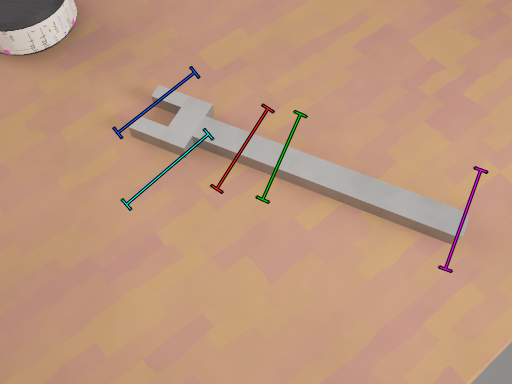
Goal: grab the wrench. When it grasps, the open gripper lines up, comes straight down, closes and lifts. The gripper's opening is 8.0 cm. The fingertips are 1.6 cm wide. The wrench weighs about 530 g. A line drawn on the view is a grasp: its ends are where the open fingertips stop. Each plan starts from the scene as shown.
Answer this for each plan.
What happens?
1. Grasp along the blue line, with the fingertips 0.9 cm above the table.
It swings in the fingers, since they grip too far from its center of mass.
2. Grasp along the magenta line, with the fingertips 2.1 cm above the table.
The fingers miss it, and close on air.
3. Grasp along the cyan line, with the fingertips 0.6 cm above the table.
A finger hits the wrench on the way in.
